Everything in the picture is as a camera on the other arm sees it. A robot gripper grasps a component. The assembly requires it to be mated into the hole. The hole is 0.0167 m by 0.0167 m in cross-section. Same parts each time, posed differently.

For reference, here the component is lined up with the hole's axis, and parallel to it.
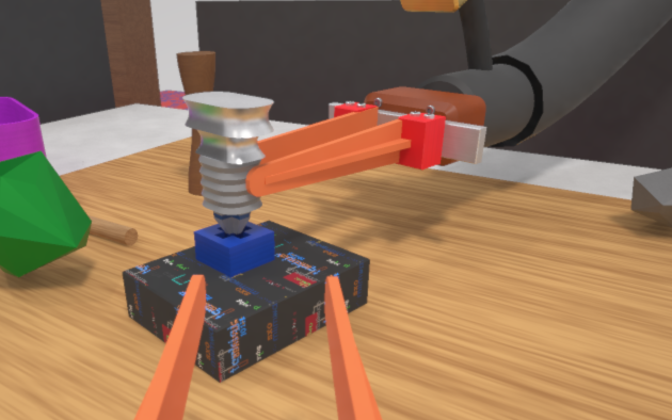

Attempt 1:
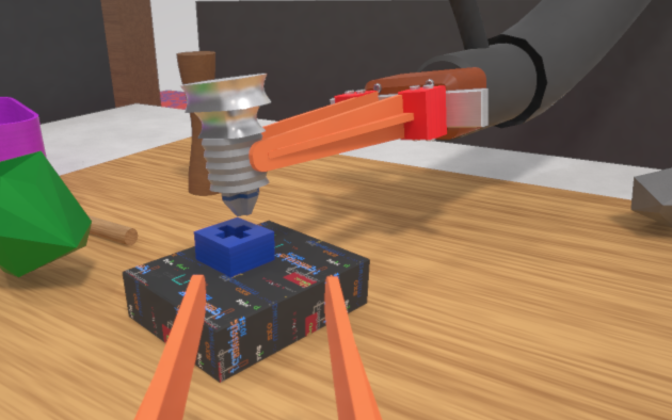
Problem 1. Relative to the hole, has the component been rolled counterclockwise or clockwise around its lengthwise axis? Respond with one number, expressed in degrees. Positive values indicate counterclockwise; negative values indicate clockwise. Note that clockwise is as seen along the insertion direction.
0
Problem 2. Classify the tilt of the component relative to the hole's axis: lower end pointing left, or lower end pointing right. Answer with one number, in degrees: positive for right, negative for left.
7
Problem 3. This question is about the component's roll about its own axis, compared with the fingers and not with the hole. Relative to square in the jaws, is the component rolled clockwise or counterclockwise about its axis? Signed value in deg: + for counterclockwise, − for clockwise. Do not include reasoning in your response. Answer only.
0
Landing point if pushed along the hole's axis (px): [244, 229]

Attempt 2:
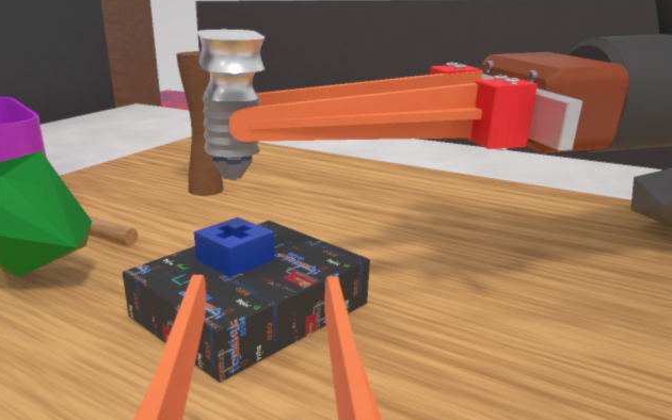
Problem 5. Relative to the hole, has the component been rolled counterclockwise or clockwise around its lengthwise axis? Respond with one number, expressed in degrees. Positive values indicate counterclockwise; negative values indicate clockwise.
-33
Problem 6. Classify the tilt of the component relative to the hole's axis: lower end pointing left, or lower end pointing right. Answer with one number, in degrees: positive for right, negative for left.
-2
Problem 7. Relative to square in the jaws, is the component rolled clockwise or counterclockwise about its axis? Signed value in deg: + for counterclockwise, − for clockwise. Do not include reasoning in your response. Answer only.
0
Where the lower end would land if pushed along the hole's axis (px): [235, 230]

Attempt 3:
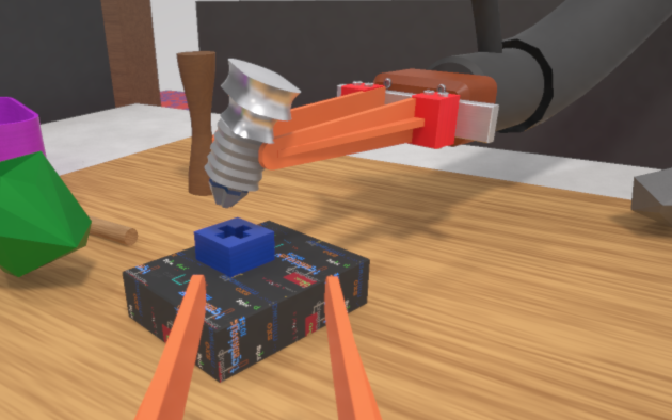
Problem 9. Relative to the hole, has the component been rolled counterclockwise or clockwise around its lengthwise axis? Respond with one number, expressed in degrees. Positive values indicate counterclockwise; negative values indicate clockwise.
-23
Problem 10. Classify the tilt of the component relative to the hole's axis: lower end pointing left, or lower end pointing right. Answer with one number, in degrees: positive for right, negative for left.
-19
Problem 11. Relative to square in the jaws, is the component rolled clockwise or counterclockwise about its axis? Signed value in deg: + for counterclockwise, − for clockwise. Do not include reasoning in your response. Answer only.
-22
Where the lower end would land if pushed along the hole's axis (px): [224, 230]

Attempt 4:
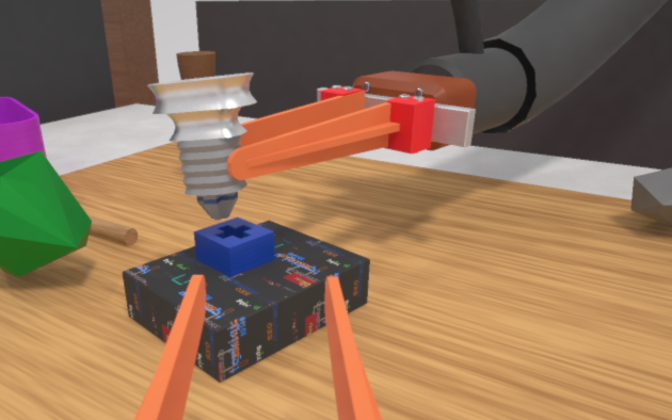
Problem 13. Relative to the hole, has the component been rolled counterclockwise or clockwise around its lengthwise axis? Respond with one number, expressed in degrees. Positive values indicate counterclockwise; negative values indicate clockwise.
32
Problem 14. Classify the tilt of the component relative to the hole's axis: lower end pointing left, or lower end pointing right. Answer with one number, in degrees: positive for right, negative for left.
5
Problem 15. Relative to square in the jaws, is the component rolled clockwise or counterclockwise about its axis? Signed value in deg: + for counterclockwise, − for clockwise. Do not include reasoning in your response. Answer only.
32
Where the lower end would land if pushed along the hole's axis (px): [221, 235]

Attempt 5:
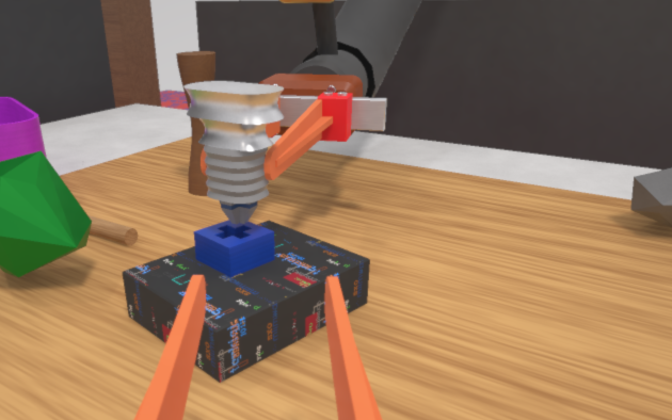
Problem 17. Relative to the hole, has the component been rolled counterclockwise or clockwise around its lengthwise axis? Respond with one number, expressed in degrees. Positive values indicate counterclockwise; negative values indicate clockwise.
12
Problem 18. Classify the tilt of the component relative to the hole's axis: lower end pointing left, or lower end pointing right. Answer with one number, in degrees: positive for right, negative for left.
0
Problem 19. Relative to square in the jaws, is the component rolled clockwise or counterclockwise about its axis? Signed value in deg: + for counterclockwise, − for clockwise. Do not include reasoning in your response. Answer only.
-19
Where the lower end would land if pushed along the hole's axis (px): [239, 231]

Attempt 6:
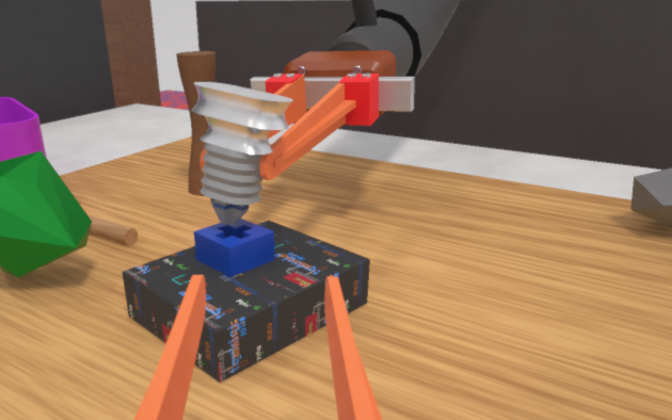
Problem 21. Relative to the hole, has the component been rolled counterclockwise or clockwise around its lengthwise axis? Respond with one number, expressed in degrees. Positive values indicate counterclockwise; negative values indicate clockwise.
17
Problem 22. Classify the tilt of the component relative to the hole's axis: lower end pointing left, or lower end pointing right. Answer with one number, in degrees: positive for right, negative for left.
-9
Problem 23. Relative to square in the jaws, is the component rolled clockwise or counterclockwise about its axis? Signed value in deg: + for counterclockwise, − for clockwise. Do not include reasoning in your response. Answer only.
-4
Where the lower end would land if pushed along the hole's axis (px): [227, 228]

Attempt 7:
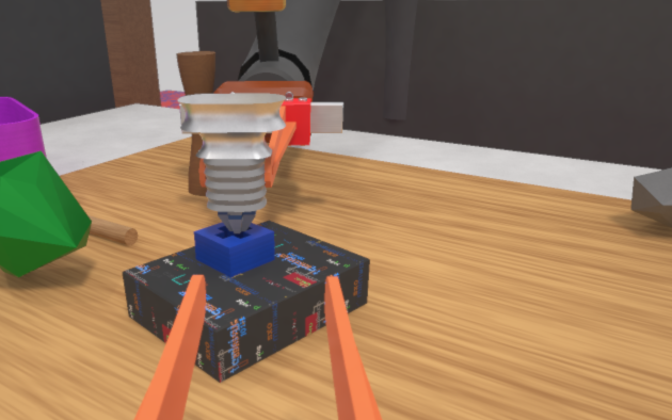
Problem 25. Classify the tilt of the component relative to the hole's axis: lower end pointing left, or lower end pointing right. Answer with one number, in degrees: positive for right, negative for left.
0
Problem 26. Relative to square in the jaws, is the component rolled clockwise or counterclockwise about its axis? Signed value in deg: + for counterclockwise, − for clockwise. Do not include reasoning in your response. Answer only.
0
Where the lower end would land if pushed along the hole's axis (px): [238, 231]
